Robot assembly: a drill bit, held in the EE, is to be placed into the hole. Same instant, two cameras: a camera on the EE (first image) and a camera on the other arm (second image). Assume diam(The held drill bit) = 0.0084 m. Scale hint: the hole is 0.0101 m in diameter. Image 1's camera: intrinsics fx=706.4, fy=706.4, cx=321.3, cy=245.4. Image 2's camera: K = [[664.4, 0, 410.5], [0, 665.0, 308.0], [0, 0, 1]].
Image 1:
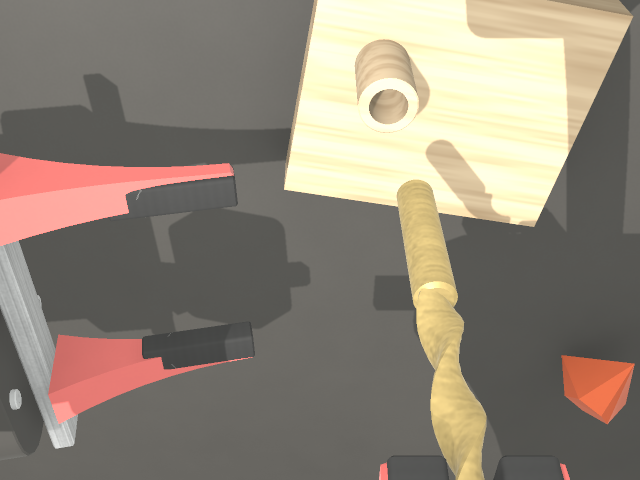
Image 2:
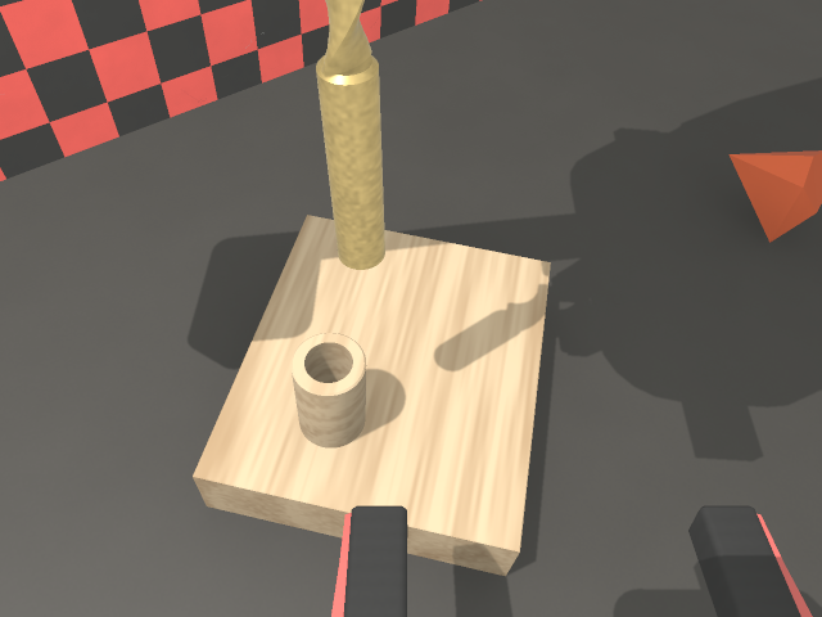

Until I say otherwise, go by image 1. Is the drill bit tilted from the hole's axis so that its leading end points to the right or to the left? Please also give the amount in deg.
left, 1°
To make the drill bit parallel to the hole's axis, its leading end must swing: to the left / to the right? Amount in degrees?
right, 1°
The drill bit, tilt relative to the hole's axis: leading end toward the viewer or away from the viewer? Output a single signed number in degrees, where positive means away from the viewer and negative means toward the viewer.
3
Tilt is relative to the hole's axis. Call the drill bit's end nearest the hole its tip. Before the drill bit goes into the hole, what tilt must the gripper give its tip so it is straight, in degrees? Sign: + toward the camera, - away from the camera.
+3°
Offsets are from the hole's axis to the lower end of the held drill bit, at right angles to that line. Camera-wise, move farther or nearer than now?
Nearer
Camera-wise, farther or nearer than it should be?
Farther
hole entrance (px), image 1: [388, 107]
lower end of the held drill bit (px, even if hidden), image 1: [414, 193]
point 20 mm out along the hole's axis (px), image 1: [394, 148]
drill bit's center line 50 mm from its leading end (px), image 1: [444, 346]
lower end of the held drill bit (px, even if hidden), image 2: [361, 255]
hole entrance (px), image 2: [328, 362]
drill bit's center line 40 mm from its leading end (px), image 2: [345, 47]
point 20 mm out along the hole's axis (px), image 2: [324, 303]
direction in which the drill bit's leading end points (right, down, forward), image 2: [-0.01, 0.61, 0.79]
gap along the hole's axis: 29 mm
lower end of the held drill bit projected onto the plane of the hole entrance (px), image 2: [361, 347]
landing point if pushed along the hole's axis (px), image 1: [403, 129]
